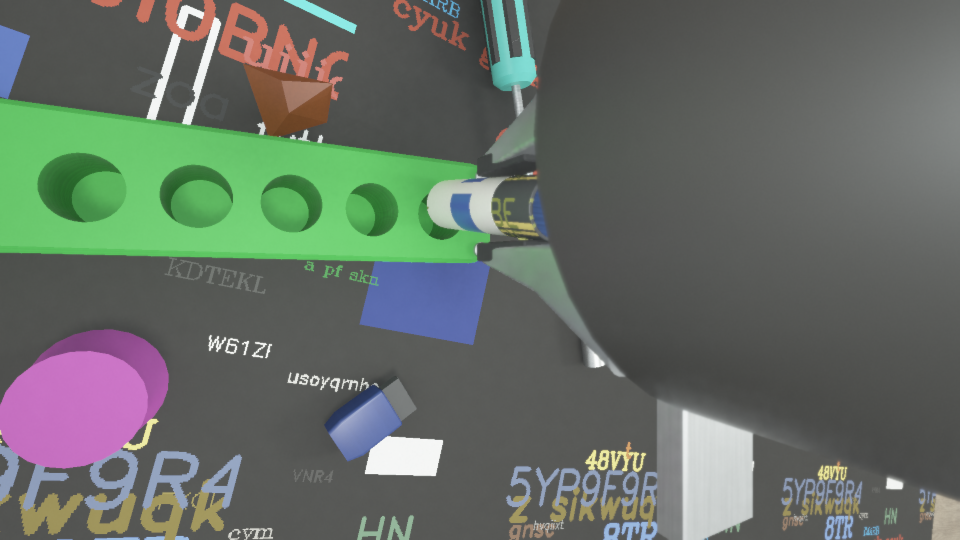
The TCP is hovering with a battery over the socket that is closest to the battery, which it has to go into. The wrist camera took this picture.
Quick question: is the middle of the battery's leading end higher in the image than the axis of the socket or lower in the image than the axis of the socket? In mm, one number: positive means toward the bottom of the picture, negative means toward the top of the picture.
-3
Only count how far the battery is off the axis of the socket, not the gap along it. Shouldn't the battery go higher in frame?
No
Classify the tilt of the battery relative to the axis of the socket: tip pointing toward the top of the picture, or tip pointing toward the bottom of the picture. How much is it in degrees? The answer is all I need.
Up, 7 deg
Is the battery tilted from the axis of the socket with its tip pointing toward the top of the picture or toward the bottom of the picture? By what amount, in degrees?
Up, 7 deg
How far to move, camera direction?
2 mm toward the camera.
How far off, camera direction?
2 mm too far from the camera.
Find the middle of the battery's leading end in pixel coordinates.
(448, 204)
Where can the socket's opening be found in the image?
(441, 215)
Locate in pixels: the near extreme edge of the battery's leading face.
(426, 209)
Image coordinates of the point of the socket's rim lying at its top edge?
(435, 190)
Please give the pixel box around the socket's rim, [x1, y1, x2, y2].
[418, 190, 463, 239]
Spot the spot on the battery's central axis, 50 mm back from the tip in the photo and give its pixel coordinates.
(524, 206)
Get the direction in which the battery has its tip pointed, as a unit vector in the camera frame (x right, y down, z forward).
[-0.50, -0.12, 0.86]
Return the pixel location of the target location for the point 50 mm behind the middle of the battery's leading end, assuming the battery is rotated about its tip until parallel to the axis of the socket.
(520, 186)
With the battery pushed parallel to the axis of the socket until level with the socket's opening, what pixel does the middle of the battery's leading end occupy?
(445, 205)
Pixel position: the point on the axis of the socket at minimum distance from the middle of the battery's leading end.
(444, 214)
